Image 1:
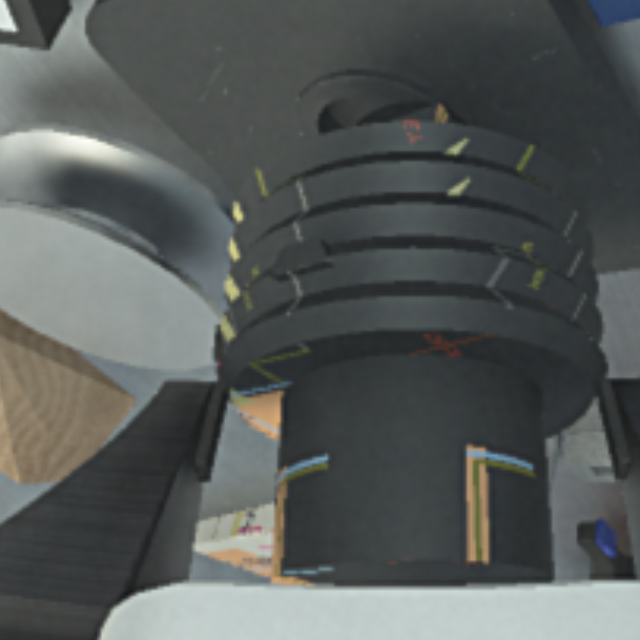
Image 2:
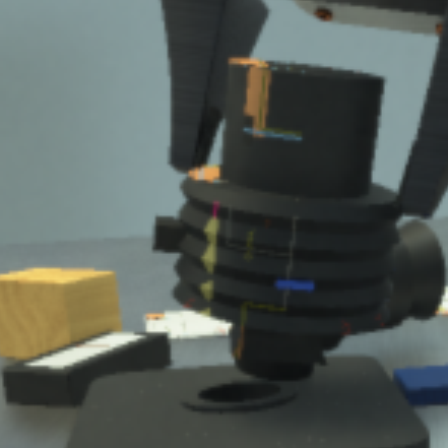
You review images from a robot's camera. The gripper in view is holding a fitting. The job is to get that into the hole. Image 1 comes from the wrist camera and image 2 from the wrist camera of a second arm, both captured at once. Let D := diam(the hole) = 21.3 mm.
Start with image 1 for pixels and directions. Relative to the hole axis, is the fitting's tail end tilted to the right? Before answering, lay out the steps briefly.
Tip at (411, 139)
50 mm back along its center line: (412, 429)
If it were straight, that would be at (340, 421)
The difference has a component of 71.6 px to the right
At about 7.29 px/mm, that's 71.6 / 7.29 = 9.8 mm
Its tail end leans asin(9.8 / 50) = 11° that way, so its tip points to the left
So: yes
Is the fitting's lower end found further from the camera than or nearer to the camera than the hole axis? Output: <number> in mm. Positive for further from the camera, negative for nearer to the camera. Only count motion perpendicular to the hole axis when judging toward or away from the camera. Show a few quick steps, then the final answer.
Image 1: tip at (411, 139), hole at (376, 135)
Image 2: tip at (273, 368), hole at (239, 391)
Let g be the gap along the axis, d the offset away from image 1's camera, and s the offset to the right in image 1
s ≈ 5.8 mm
In image 1 it looks -0.8 mm out along the axis: 0.8 g + 0.59 d - 0.01 s = -0.8
In image 2 it looks 5.2 mm out along the axis: 0.97 g - 0.18 d - 0.15 s = 5.2
Solving: g = 4.8 mm, d = -7.8 mm
So: -7.8
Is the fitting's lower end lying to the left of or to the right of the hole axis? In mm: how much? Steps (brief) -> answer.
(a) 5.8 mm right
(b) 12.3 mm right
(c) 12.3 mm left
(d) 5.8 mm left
Tip at (411, 139), hole at (376, 135)
Gap along the axis ≈ 4.8 mm
Pushed straight in, it lands at (416, 117)
Its miss has a component of 34.2 px to the right
Scale that way ≈ 5.87 px/mm
Offset = 34.2 / 5.87 = 5.8 mm
So: a
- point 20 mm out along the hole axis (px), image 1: (350, 231)
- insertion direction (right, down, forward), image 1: [0.21, -0.74, 0.64]
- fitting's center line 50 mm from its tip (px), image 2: (296, 169)
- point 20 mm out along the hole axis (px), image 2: (232, 314)
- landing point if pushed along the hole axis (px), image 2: (275, 386)
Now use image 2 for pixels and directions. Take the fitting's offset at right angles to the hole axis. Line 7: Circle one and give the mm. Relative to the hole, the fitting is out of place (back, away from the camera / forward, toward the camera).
Back, away from the camera, 2.5 mm
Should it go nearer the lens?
Yes
